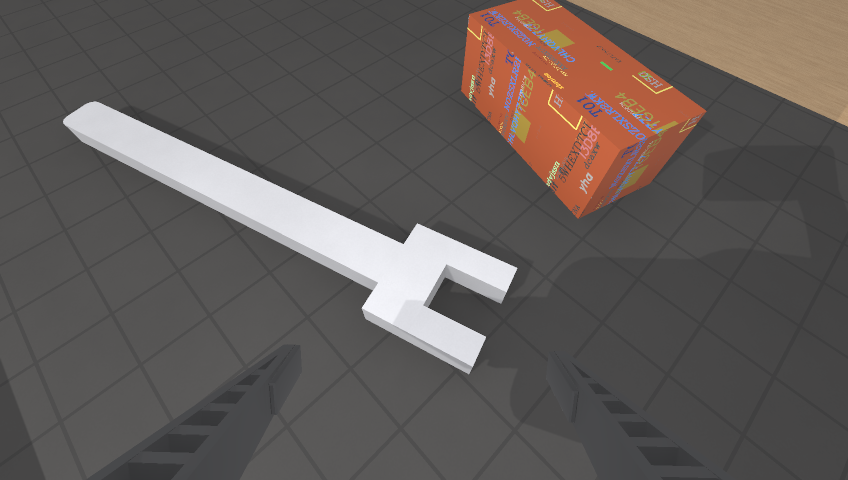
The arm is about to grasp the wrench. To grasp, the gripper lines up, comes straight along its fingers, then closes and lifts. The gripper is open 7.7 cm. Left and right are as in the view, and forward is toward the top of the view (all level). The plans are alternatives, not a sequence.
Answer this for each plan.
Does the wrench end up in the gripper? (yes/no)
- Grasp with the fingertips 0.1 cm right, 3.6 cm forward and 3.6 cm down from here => no
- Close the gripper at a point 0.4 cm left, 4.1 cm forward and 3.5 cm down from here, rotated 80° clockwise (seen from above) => no
